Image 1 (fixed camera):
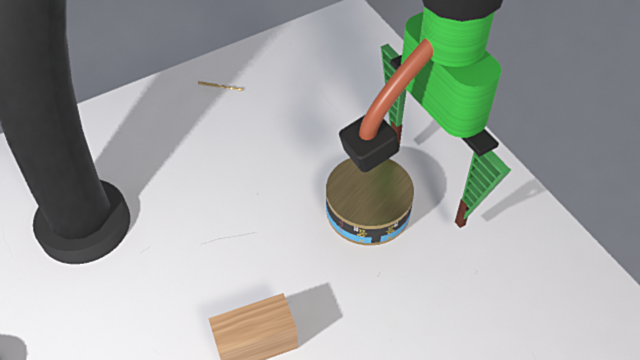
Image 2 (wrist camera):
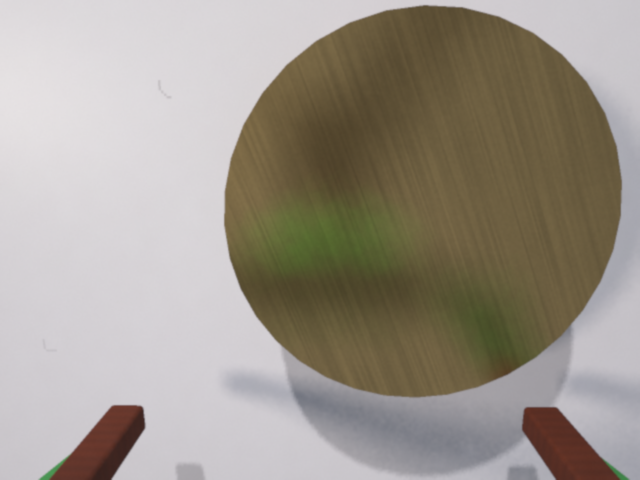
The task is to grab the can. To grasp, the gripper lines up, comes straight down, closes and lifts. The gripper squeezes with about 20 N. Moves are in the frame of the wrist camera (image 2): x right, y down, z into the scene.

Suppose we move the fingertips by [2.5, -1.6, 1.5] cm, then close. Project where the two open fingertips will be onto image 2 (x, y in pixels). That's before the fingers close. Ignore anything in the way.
[247, 343] and [579, 343]

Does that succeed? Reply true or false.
false
